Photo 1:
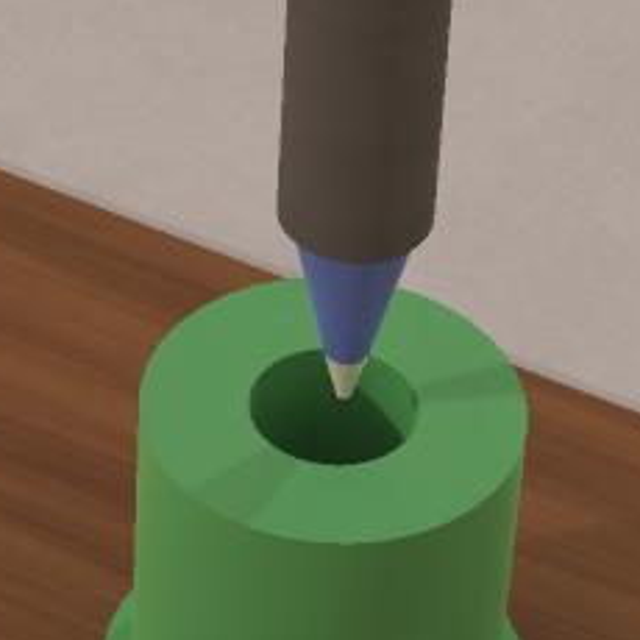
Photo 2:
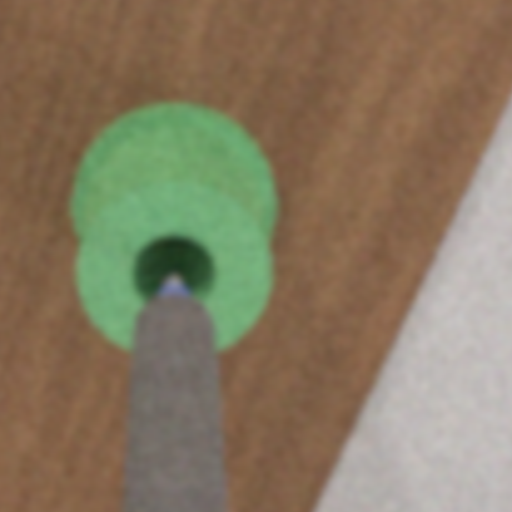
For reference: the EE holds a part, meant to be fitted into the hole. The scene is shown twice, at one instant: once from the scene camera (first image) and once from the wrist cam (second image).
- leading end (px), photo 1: (343, 393)
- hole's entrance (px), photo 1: (333, 406)
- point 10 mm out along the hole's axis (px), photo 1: (342, 286)
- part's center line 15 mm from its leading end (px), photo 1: (355, 210)
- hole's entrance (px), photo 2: (173, 274)
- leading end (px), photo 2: (173, 281)
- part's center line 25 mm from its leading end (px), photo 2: (174, 368)
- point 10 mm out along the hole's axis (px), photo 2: (173, 305)
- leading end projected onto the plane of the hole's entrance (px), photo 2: (173, 278)
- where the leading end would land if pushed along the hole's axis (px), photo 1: (342, 407)
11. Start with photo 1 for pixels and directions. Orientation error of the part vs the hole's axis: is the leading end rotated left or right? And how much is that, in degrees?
0°
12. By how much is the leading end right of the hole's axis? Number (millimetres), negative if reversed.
1
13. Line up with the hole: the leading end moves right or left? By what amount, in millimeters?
1 mm left
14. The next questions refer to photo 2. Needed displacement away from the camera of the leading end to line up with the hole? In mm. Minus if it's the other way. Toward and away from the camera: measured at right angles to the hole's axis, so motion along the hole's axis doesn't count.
-1
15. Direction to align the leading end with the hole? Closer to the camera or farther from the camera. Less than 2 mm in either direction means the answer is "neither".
neither
